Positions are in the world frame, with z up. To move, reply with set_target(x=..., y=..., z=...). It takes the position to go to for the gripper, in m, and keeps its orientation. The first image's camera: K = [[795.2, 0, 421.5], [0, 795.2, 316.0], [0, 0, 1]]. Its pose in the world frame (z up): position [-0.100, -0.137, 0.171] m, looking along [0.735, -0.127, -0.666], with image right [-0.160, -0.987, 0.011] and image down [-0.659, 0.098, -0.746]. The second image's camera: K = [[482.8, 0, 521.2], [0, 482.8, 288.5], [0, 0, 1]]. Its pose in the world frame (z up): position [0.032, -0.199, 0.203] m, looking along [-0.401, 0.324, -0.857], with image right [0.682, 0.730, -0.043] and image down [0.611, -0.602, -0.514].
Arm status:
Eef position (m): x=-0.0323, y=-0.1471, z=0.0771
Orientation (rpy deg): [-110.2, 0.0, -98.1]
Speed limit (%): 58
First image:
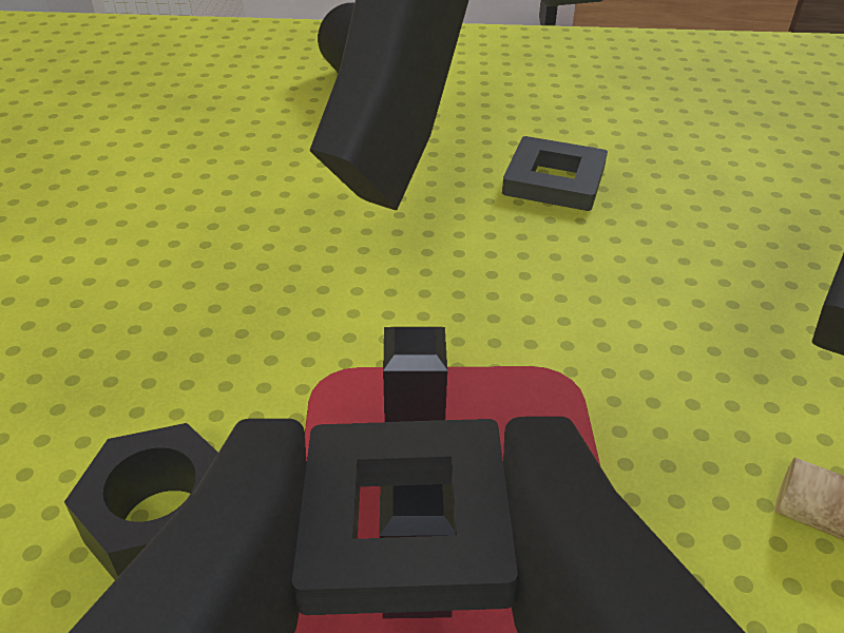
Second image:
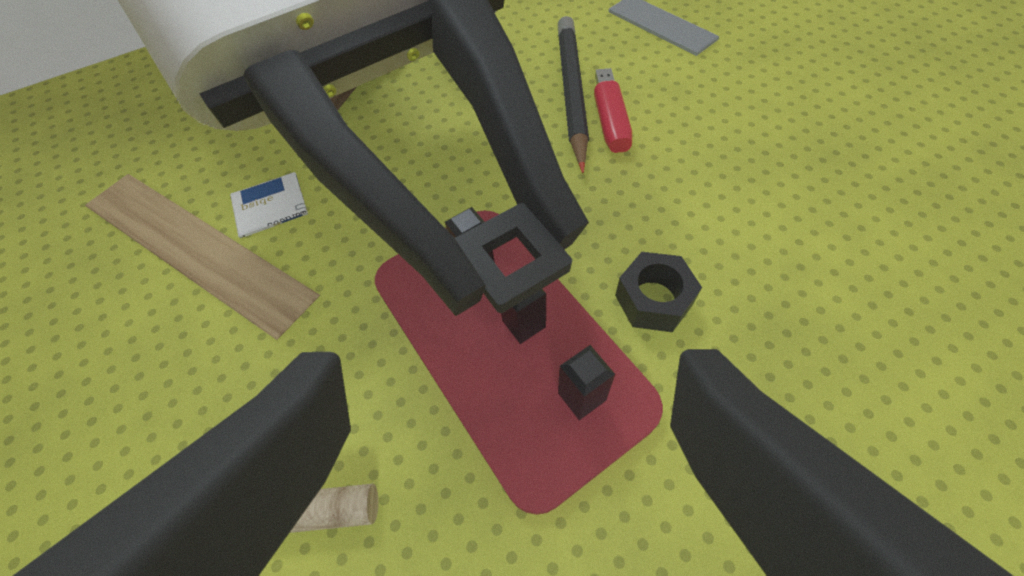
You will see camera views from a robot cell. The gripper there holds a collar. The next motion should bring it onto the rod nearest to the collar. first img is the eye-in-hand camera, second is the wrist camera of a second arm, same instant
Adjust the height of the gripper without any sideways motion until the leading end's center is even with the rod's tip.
set_target(x=-0.0323, y=-0.1471, z=0.0732)
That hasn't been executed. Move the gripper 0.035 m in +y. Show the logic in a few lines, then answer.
Now at x=-0.0323, y=-0.1471, z=0.0771
Move by x=0.0000, y=0.0350, z=0.0000
x: -0.0323 + 0.0000 = -0.0323
y: -0.1471 + 0.0350 = -0.1121
z: 0.0771 + 0.0000 = 0.0771
=> set_target(x=-0.0323, y=-0.1121, z=0.0771)
